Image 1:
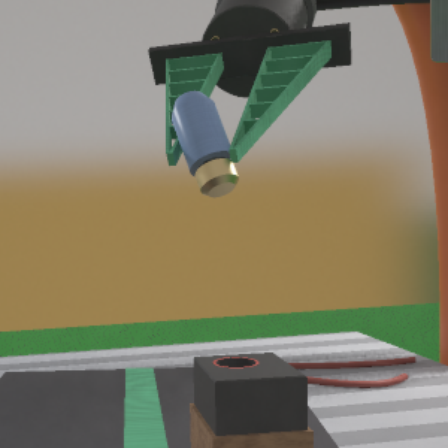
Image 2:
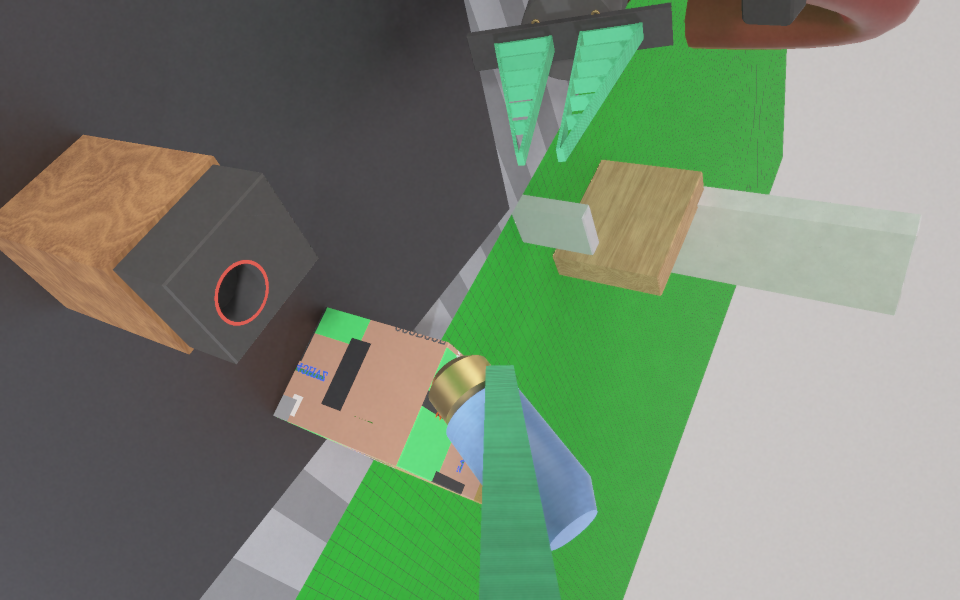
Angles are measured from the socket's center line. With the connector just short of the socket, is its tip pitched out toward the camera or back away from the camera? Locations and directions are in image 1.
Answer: Out toward the camera
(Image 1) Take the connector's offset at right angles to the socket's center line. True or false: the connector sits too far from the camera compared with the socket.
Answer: True
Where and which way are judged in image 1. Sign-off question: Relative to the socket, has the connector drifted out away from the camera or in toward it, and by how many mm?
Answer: Out away from the camera, 1.4 mm
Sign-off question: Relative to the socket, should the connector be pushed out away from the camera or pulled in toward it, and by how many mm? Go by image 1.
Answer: In toward the camera, 1.4 mm
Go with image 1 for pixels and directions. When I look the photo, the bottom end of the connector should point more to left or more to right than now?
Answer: left
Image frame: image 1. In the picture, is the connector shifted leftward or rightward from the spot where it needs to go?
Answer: It's shifted leftward.
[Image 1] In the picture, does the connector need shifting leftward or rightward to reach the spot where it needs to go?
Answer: It needs shifting rightward.
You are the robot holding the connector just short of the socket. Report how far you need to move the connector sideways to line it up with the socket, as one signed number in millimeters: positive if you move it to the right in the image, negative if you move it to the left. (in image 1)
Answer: +5.1 mm
